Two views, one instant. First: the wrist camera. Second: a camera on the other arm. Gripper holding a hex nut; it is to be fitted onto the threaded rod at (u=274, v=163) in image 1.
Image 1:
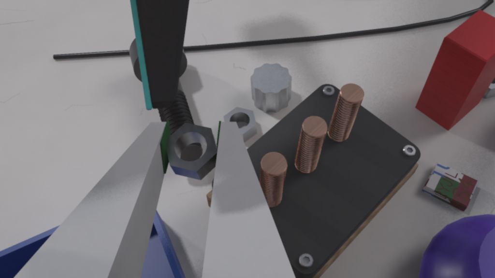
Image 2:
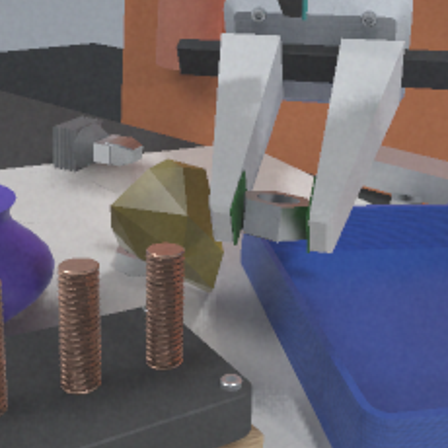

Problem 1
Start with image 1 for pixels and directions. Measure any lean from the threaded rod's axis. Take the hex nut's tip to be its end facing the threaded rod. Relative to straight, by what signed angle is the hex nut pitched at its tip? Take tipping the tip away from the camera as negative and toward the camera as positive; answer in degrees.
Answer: -5°

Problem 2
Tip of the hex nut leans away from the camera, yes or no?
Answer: Yes

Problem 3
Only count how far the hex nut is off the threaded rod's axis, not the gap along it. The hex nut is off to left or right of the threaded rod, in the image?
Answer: Left

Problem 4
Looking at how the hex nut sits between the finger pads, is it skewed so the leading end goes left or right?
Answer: right

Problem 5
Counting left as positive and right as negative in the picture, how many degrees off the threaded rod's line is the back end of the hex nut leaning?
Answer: 5°

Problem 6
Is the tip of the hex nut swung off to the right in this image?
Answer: Yes.
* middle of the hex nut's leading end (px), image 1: (195, 156)
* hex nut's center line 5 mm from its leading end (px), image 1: (192, 150)
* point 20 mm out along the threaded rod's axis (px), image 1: (277, 134)
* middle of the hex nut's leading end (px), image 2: (273, 232)
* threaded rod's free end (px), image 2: (165, 249)
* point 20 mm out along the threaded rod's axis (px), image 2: (165, 173)
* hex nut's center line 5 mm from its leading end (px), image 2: (276, 212)
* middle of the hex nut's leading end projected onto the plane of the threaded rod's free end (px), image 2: (272, 259)
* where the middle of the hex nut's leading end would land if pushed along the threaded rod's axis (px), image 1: (197, 165)

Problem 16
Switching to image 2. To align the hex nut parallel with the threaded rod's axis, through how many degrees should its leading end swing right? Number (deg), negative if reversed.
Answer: 5
